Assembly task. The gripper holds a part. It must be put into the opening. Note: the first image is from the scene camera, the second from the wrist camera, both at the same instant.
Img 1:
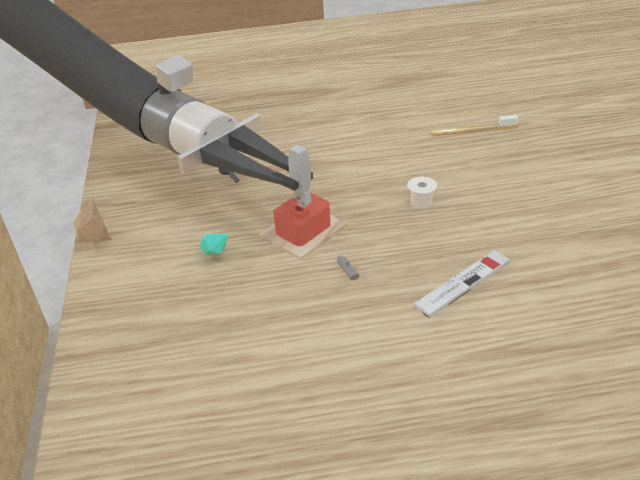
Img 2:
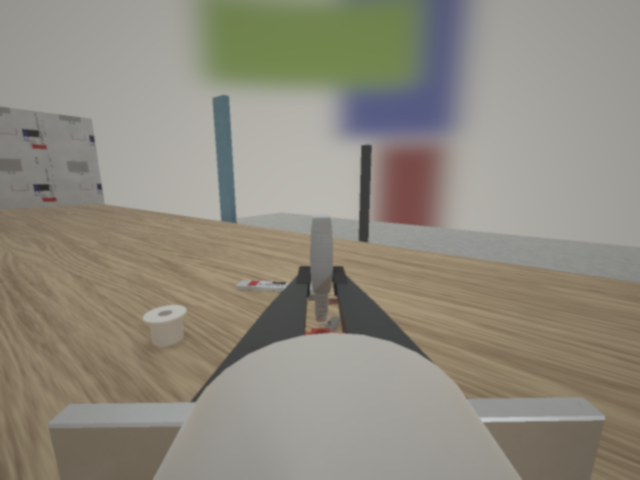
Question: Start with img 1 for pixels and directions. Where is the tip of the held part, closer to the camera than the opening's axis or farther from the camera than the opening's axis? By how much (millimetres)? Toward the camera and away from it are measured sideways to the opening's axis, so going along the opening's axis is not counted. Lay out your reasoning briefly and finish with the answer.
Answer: Img 1: leading end at [303, 205], opening at [299, 208]
Img 2: leading end at [321, 318], opening at [320, 333]
Let g be the gap along the axis, d the offset away from img 1's camera, and s the offset to the right in img 1
s ≈ 4.0 mm
In img 1 it looks 2.8 mm out along the axis: 0.81 g + 0.59 d = 2.8
In img 2 it looks 9.1 mm out along the axis: 0.87 g - 0.37 d + 0.34 s = 9.1
Solving: g = 6.9 mm, d = -4.7 mm
So: closer, 4.7 mm

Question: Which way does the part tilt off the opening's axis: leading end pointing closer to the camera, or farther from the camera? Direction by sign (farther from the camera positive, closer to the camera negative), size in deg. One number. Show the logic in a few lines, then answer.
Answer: If it were straight, the part would be seen about 54° from end-on
It's seen about 54° from end-on
Its back end leans 54 - 54 = 0°
So: 0

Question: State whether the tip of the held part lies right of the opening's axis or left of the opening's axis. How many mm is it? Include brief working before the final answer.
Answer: Leading end at [303, 205], opening at [299, 208]
Gap along the axis ≈ 6.9 mm
Pushed straight in, it lands at [303, 210]
Its miss has a component of 4.0 px right
Scale that way ≈ 1.01 px/mm
Offset = 4.0 / 1.01 = 4.0 mm
So: right, 4.0 mm

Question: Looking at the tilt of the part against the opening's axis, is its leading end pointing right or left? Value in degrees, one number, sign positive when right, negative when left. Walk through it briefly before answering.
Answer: Leading end at [303, 205]
50 mm back along its center line: [299, 161]
If it were straight, that would be at [299, 161]
The difference has a component of 0.0 px left
At about 1.07 px/mm, that's 0.0 / 1.07 = 0.0 mm
Its back end leans asin(0.0 / 50) = 0° that way
So: 0
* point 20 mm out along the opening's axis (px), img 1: [297, 191]
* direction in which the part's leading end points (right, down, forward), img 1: [0.06, 0.78, 0.62]
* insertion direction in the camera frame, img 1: [0.06, 0.78, 0.62]
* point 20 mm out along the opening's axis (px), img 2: [320, 302]
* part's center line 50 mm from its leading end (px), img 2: [321, 239]
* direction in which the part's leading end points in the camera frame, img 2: [0.00, 0.98, 0.21]
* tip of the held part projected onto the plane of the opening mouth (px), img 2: [321, 328]

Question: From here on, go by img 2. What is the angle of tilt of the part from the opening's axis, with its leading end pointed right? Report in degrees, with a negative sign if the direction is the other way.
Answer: 0
